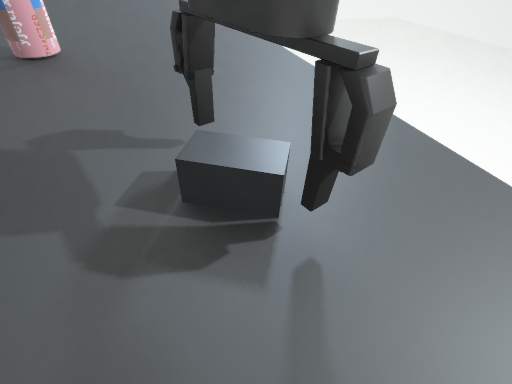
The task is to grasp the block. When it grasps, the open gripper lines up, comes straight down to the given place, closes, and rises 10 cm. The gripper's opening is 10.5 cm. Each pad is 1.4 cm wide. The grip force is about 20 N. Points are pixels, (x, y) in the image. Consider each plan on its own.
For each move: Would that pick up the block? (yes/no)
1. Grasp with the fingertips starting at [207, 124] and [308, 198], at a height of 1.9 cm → no
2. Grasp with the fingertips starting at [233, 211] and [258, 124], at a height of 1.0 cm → yes
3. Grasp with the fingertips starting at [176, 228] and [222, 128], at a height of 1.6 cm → yes
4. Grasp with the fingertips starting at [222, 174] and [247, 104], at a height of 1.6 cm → no
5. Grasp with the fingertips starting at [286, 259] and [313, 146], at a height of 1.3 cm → no
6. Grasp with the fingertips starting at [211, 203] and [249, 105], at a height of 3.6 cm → no
